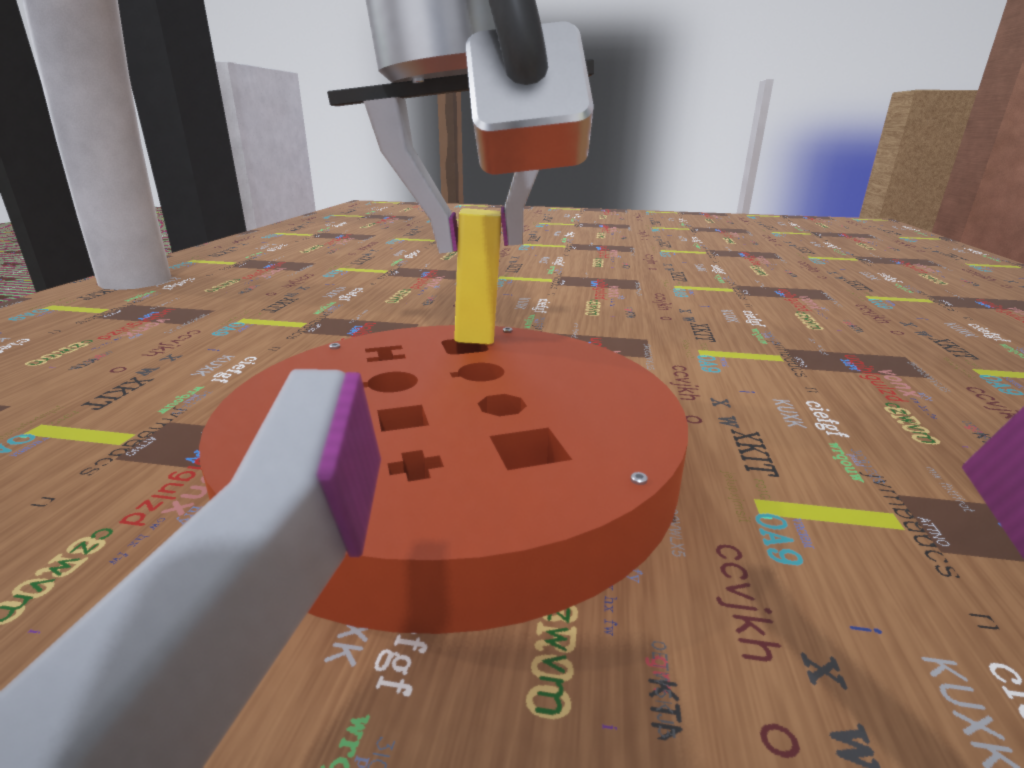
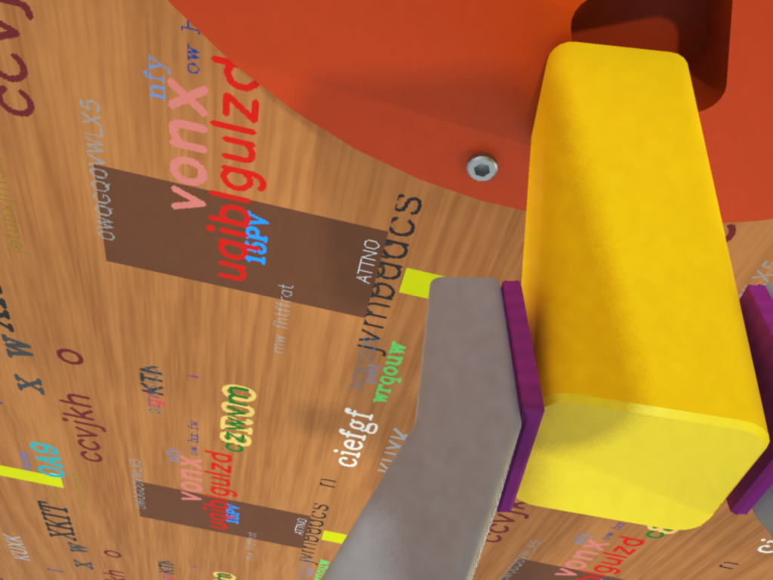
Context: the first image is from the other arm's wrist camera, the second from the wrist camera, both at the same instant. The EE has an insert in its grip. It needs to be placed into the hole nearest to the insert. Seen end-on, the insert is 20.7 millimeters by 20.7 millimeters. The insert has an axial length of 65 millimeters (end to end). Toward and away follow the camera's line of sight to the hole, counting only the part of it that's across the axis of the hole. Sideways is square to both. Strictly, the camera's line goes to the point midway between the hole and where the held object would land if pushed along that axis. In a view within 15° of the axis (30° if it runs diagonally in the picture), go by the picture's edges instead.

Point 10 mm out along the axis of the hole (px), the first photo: (464, 327)
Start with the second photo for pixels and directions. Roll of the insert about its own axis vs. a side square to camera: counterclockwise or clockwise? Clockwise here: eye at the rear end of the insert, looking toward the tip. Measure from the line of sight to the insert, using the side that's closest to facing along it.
Clockwise
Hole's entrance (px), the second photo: (649, 56)
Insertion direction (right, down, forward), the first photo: [-0.01, 0.91, 0.42]
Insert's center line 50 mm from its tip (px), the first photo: (479, 243)
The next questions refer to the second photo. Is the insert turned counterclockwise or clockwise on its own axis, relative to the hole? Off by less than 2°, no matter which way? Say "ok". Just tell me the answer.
Clockwise
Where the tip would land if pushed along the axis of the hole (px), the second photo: (603, 100)
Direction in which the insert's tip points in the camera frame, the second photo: [0.18, -0.72, 0.67]
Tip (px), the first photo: (474, 337)
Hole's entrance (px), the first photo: (464, 345)
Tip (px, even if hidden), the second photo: (604, 106)
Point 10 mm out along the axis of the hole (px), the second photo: (659, 91)
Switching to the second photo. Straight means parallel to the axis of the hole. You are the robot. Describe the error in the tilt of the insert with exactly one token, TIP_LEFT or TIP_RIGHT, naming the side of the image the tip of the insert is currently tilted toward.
TIP_RIGHT
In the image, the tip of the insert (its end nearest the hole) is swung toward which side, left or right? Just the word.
right
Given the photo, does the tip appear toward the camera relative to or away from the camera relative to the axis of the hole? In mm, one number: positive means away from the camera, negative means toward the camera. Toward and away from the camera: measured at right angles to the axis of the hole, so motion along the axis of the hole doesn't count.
5
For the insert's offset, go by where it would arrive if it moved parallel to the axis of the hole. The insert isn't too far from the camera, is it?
Yes, it is.
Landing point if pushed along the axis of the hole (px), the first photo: (474, 340)
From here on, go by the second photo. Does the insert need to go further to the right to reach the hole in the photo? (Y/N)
Y
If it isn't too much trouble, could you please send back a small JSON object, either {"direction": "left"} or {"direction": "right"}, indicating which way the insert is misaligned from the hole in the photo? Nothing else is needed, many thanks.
{"direction": "left"}
